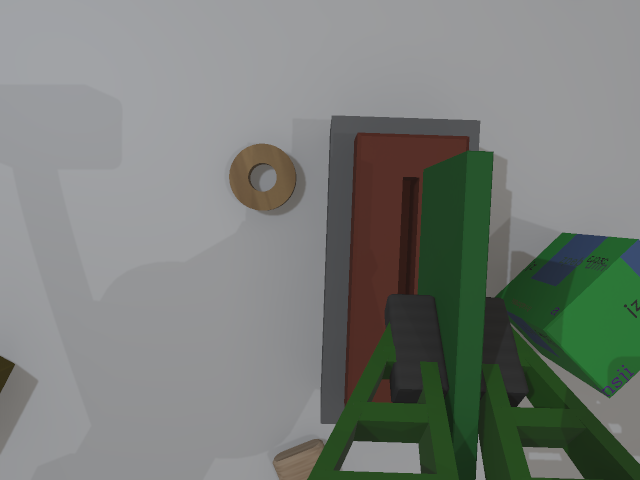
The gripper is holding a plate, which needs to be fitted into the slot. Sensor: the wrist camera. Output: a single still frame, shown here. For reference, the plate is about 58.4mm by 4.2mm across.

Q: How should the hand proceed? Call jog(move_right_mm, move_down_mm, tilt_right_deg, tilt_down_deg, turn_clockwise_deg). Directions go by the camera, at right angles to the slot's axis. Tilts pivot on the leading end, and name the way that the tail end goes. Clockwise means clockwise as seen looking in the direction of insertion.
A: jog(0.2, 0.0, 0, 0, 0)
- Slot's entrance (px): [406, 278]
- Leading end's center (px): [426, 294]
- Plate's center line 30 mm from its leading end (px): [462, 323]
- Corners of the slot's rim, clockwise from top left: [402, 176], [419, 177], [410, 377], [393, 376]
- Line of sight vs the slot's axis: 12.6°
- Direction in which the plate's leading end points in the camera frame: [0.01, -0.06, 1.00]
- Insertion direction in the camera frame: [0.01, -0.06, 1.00]
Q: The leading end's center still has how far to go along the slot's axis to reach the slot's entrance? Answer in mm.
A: Unclear when looking along the axis: probably 23 to 38 mm. A look from the side would settle it.
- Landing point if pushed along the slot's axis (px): [405, 278]
